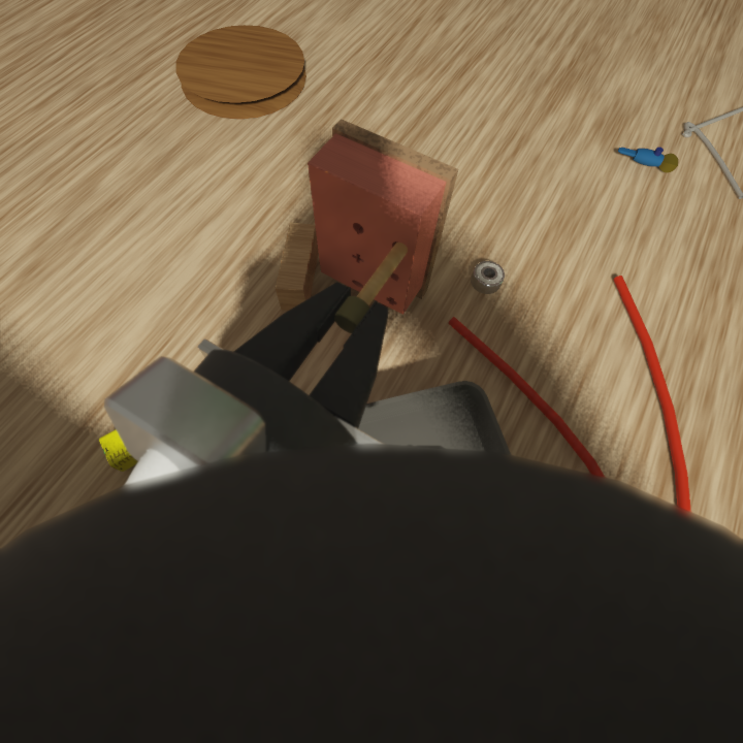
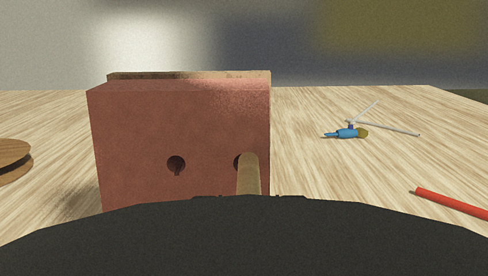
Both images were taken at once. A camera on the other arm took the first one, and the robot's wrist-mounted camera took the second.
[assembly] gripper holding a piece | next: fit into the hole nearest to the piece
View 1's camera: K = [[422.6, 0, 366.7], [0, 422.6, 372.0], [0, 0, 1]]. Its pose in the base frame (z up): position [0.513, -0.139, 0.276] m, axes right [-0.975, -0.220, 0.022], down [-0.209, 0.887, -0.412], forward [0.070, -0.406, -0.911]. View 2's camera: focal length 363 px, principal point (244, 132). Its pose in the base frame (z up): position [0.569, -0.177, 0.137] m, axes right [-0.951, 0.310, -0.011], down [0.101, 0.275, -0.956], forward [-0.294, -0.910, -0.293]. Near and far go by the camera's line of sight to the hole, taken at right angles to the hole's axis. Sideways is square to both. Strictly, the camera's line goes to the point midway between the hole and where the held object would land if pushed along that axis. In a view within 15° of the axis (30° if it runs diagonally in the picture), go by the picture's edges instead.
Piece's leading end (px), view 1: (401, 248)
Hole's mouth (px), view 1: (398, 247)
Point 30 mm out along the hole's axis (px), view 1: (372, 283)
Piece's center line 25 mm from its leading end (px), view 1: (379, 277)
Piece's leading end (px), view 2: (248, 161)
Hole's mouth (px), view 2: (243, 163)
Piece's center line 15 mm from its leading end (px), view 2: (248, 176)
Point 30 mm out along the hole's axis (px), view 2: (243, 198)
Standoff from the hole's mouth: 0.2 mm
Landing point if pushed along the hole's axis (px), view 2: (248, 161)
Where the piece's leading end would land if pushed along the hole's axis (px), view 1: (401, 247)
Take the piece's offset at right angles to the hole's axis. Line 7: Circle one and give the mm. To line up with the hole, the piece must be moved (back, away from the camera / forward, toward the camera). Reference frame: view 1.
Back, away from the camera, 1.6 mm
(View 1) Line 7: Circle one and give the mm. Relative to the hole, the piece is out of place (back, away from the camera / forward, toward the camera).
Forward, toward the camera, 1.6 mm
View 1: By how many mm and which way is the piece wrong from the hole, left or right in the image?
1.4 mm right
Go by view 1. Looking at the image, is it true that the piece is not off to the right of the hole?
No
